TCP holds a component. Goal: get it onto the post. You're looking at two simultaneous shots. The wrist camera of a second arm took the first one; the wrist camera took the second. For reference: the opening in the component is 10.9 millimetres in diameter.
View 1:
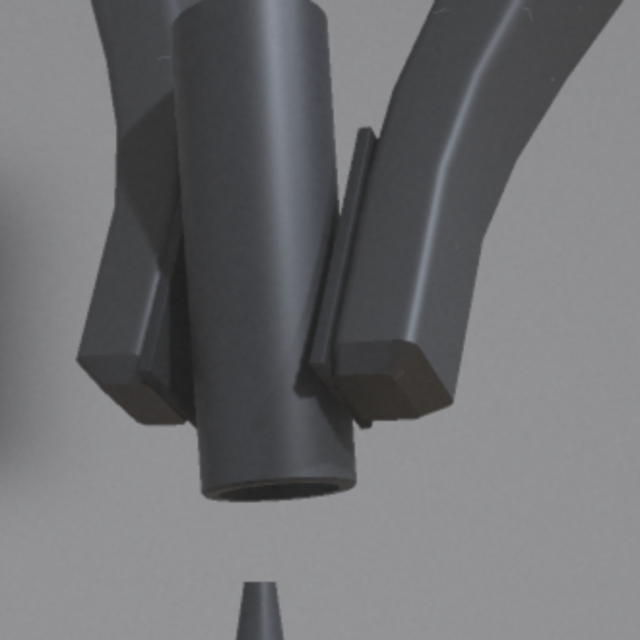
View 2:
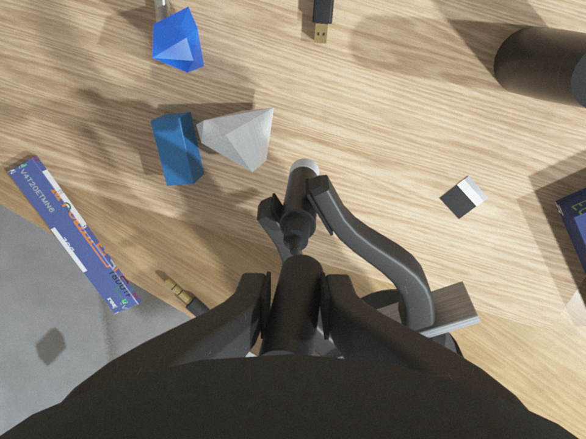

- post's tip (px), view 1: (259, 582)
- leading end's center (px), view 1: (279, 492)
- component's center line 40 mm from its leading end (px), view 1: (249, 38)
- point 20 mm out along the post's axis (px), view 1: (259, 362)
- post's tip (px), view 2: (294, 251)
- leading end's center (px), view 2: (302, 271)
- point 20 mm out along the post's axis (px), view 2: (289, 287)
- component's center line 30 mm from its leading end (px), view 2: (289, 338)
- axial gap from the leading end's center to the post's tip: 7.8 mm
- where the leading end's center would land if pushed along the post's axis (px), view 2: (303, 258)
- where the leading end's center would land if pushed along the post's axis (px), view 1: (279, 580)
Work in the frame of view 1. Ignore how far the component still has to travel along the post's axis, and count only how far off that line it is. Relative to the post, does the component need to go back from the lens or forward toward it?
Back from the lens, 3.7 mm.
